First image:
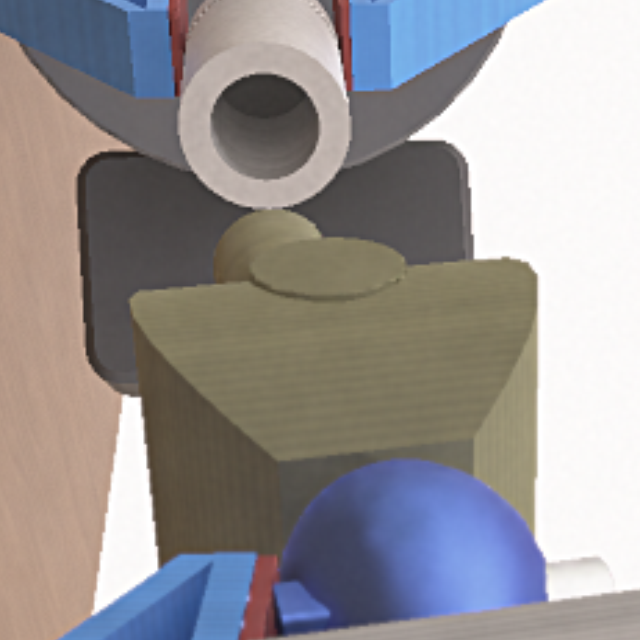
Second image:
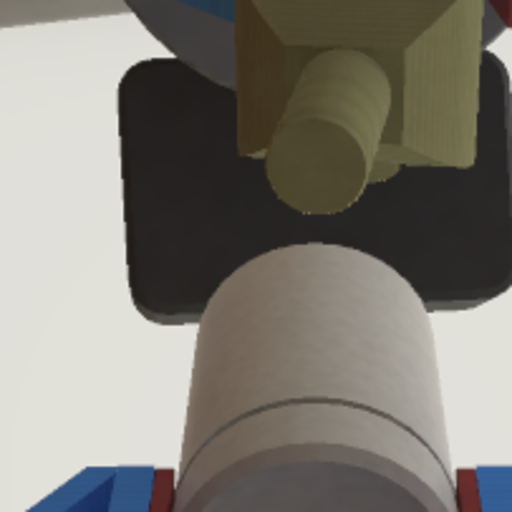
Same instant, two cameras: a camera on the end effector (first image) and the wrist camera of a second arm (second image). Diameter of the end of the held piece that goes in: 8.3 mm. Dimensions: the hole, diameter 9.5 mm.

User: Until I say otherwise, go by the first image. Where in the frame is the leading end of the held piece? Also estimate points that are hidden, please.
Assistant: [270, 263]
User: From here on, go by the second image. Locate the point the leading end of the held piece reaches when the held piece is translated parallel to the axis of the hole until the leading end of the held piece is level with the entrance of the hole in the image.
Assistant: [316, 358]
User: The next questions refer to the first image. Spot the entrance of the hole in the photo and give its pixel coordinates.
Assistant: [265, 127]
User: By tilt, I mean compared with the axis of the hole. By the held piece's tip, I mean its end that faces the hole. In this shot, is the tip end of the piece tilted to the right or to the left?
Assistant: It's tilted to the left.
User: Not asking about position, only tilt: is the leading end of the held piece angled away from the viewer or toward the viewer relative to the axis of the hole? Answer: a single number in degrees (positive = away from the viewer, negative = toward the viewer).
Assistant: 1
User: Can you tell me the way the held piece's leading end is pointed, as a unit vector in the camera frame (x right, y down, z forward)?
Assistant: [-0.24, -0.49, 0.83]
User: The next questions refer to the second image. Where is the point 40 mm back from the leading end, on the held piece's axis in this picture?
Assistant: [371, 24]
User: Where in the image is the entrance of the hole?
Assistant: [315, 353]
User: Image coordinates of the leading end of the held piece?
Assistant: [316, 167]
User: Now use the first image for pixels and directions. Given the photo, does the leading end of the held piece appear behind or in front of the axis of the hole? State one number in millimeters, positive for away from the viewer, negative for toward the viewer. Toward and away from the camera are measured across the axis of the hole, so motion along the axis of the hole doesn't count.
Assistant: 0
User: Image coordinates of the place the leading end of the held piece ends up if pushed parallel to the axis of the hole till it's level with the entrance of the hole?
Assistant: [265, 123]
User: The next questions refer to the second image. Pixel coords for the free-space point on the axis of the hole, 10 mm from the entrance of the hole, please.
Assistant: [315, 285]
